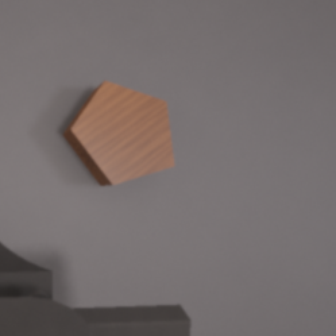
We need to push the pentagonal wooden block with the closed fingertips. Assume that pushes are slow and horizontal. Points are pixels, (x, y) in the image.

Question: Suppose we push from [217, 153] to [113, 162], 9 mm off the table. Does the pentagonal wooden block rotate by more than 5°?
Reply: Yes.
